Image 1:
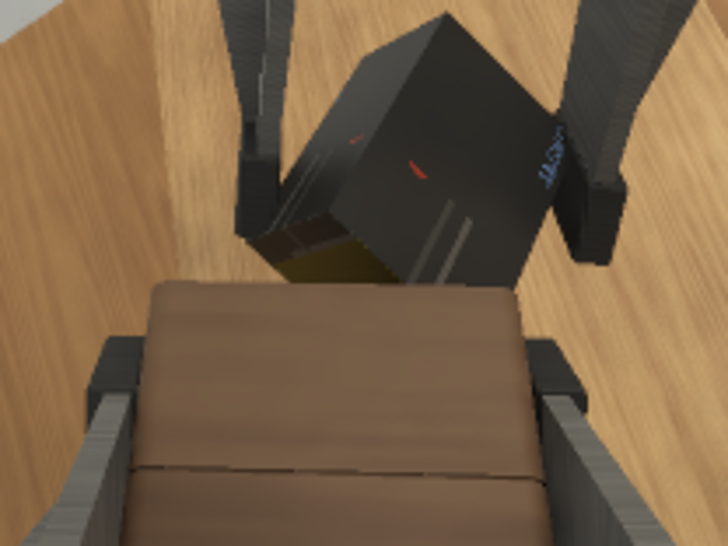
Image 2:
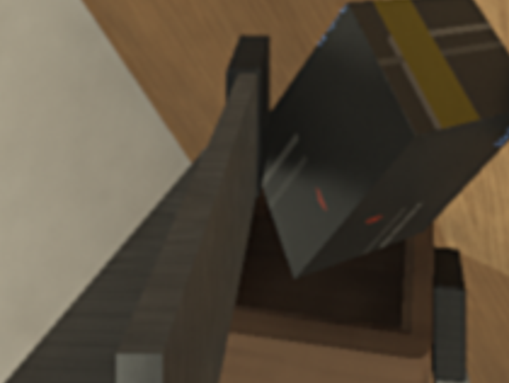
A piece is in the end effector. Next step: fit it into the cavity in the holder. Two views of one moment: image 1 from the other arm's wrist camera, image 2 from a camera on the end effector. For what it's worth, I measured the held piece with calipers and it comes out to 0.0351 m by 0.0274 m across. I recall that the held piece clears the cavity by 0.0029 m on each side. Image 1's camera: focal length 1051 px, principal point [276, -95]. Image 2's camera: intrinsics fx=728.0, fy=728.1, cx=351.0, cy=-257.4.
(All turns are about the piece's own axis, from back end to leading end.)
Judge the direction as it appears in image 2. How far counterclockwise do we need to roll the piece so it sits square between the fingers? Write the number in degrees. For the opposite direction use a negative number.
-30
